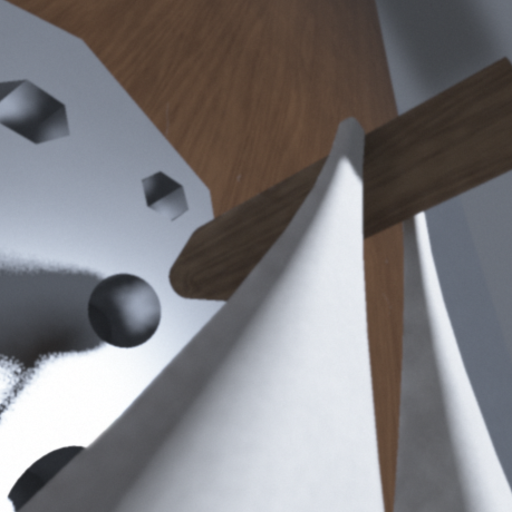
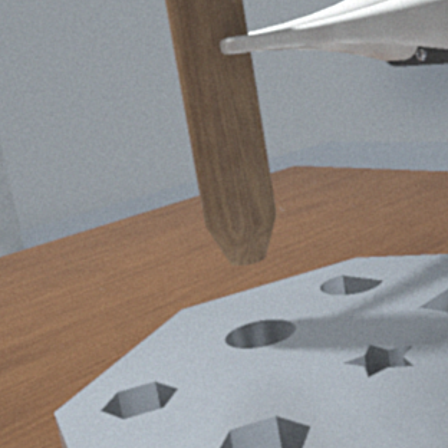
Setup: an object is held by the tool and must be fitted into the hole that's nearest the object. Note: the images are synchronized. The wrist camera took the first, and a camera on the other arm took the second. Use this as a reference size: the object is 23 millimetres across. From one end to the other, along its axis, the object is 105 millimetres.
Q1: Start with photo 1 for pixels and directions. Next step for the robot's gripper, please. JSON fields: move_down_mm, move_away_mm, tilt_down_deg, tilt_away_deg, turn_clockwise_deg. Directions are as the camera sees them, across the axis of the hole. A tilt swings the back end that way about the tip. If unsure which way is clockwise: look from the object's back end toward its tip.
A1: {"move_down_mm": 0.0, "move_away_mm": -0.1, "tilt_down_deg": 0, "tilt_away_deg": 0, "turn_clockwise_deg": 0}
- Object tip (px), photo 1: [186, 279]
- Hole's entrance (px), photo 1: [127, 309]
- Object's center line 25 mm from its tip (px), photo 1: [251, 245]
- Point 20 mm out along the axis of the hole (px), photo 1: [173, 286]
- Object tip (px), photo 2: [247, 259]
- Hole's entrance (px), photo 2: [260, 333]
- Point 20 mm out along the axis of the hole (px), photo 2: [250, 275]
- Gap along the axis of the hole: 25.4 mm
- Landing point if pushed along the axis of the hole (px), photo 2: [260, 333]
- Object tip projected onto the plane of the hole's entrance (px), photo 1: [127, 309]
